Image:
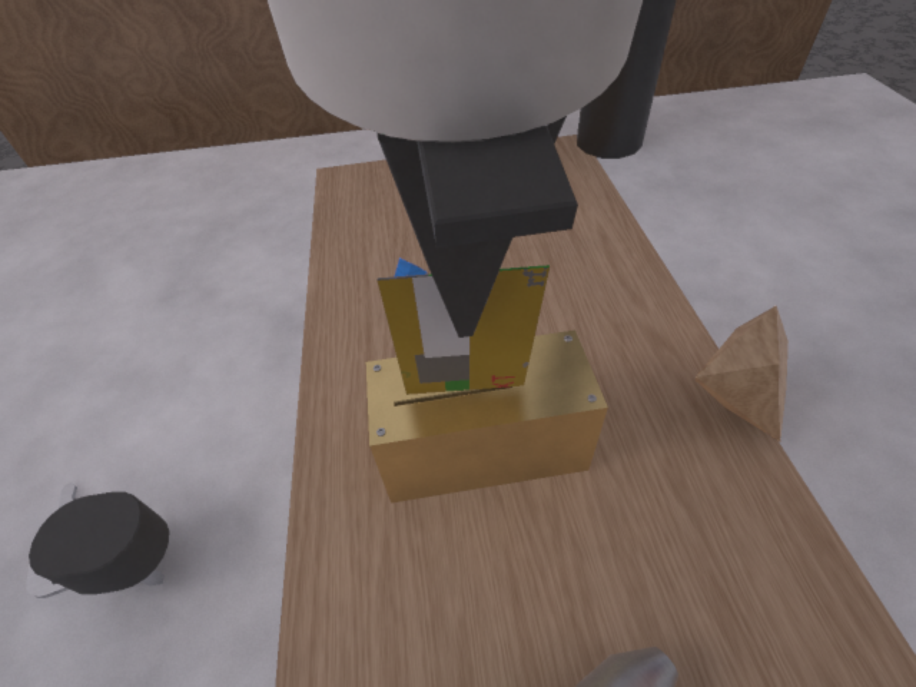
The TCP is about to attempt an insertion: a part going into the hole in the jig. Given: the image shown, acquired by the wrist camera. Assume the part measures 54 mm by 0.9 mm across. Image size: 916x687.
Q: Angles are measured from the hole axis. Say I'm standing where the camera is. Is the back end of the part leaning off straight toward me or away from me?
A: Toward

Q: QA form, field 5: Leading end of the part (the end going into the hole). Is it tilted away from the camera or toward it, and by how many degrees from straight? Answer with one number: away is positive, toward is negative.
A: 11°

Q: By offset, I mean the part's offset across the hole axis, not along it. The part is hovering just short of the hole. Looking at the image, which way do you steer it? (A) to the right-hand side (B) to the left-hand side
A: B

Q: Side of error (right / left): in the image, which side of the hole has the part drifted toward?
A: Right

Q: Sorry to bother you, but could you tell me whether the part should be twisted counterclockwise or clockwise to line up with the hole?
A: Counterclockwise

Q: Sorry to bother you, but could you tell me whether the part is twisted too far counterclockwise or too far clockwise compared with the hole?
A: Clockwise

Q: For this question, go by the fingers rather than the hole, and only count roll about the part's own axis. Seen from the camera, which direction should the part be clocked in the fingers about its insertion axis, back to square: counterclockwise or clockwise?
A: counterclockwise
